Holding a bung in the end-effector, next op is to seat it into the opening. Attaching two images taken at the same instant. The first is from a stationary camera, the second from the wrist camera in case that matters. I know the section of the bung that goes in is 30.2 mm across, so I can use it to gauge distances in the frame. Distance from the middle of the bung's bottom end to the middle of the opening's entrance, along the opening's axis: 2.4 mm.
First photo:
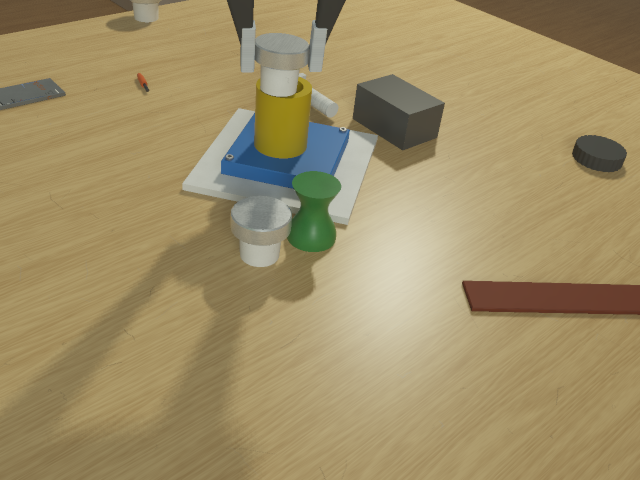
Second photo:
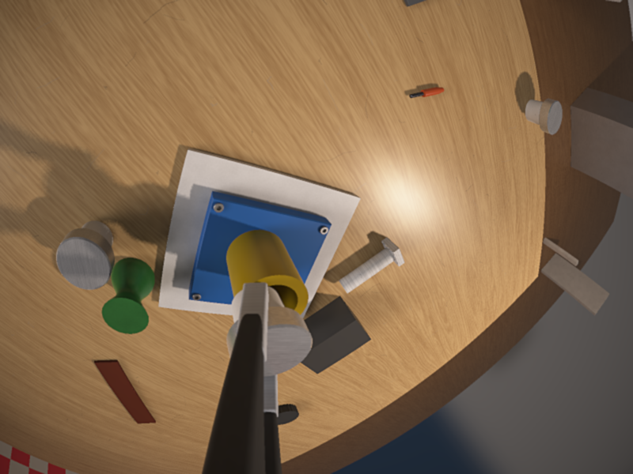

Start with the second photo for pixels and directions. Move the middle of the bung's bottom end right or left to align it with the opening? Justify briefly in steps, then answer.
Leading end at (255, 303), opening at (273, 304)
Gap along the axis ≈ 2.4 mm
Pushed straight in, it lands at (254, 301)
Its miss has a component of 16.6 px left
Scale that way ≈ 1.67 px/mm
Offset = 16.6 / 1.67 = 9.9 mm
=> right

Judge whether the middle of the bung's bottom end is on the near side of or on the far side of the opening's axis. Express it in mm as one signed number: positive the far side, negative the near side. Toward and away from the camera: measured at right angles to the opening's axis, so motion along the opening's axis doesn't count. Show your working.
The second photo: leading end at (255, 303), opening at (273, 304)
The first photo: leading end at (278, 88), opening at (284, 85)
Let g be the gap along the axis, d the offset away from the second photo's camera, and s the offset to the right in the second photo
s ≈ -10.0 mm
In the second photo it looks -4.0 mm out along the axis: 0.71 g + 0.71 d + 0.03 s = -4.0
In the first photo it looks -4.5 mm across the axis (right is positive): 0.96 d - 0.29 s = -4.5
Solving: g = 2.5 mm, d = -7.7 mm
=> -7.7

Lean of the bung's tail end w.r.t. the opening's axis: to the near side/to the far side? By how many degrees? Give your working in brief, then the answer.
If it were straight, the bung would be seen about 44° from end-on
It's seen about 46° from end-on
Its tail end leans 46 - 44 = 2° to the far side, so its leading end points to the near side
=> far side, 2°

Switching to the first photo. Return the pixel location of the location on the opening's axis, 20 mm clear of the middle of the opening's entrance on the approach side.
(285, 62)

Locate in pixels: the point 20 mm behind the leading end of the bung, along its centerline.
(280, 64)

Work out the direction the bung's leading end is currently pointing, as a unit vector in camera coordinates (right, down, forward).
[-0.12, 0.80, 0.58]

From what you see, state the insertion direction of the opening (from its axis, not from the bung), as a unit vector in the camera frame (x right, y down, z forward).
[-0.09, 0.79, 0.61]

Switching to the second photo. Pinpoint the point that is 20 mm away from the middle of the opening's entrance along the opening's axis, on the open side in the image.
(282, 328)

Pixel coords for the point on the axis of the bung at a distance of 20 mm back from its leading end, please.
(264, 329)

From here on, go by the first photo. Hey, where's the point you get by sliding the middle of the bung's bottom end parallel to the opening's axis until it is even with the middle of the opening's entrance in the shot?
(278, 91)

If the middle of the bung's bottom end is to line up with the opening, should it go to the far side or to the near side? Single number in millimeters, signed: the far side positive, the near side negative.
11.7

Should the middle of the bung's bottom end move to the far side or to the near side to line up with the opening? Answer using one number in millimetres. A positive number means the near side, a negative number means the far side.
-11.7
